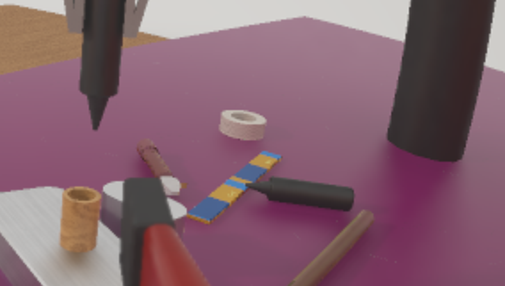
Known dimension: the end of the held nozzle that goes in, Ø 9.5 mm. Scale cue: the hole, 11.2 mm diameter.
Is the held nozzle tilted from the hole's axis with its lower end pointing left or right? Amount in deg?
0 deg
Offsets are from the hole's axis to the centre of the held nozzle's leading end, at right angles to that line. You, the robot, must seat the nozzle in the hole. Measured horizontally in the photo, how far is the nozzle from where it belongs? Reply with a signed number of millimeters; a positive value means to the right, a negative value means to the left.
+3.2 mm
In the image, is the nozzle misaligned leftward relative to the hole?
No
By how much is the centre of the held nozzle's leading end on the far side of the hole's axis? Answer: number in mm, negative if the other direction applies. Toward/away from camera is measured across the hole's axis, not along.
11.5
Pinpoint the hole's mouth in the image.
[81, 194]
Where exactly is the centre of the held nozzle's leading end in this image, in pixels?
[95, 130]
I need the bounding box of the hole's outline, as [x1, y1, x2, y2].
[67, 188, 95, 200]
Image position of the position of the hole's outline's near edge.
[81, 200]
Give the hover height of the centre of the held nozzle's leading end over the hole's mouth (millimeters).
23.4 mm
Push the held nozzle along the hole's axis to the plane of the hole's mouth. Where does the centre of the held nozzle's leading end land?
[90, 183]
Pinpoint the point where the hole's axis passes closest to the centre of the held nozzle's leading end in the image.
[86, 139]
